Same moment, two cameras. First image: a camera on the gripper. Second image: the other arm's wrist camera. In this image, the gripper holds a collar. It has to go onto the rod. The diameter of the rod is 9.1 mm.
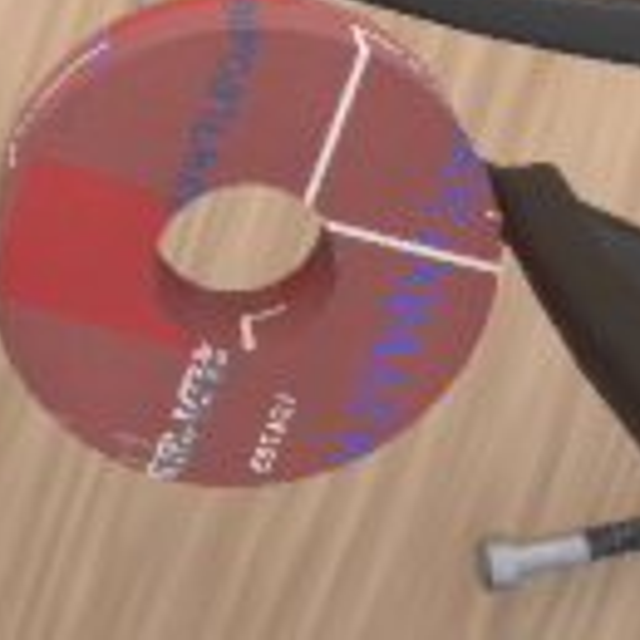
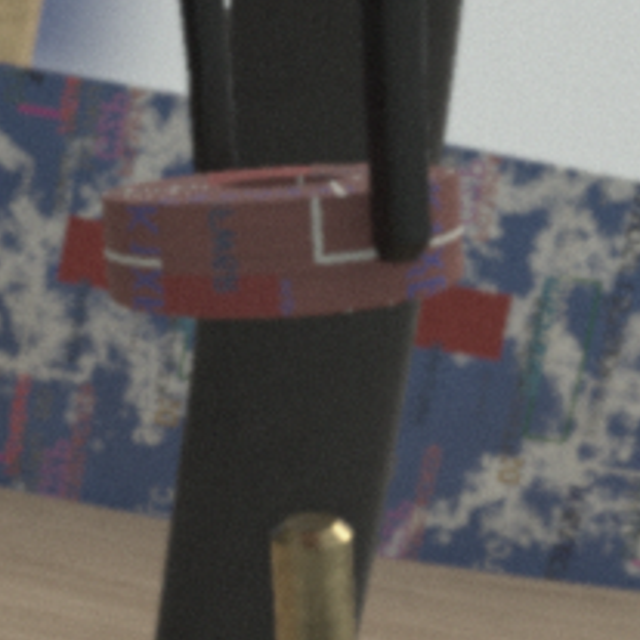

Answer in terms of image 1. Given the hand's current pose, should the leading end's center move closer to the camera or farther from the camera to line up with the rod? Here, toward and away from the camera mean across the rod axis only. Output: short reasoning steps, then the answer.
Image 1: leading end at [236, 214], rod at [205, 83]
Image 2: leading end at [286, 283], rod at [310, 522]
Let g be the gap along the axis, d the offset away from image 1's camera, and s the offset to the right in image 1
s ≈ 0.7 mm
In image 1 it looks 10.8 mm out along the axis: 0.32 g + 0.95 d - 0.01 s = 10.8
In image 2 it looks 25.6 mm out along the axis: 0.93 g - 0.18 d - 0.31 s = 25.6
Solving: g = 28.1 mm, d = 1.9 mm
Answer: closer
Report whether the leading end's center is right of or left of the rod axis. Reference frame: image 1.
right
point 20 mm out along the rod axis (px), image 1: [218, 159]
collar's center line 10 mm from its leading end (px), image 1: [244, 264]
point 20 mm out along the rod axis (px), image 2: [301, 352]
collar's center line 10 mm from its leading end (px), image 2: [280, 190]
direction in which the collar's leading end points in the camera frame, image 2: [0.07, 0.99, 0.10]
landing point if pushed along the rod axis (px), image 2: [299, 527]
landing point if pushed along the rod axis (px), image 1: [216, 100]
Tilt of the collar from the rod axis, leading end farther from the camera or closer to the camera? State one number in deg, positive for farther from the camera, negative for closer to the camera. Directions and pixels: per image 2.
0
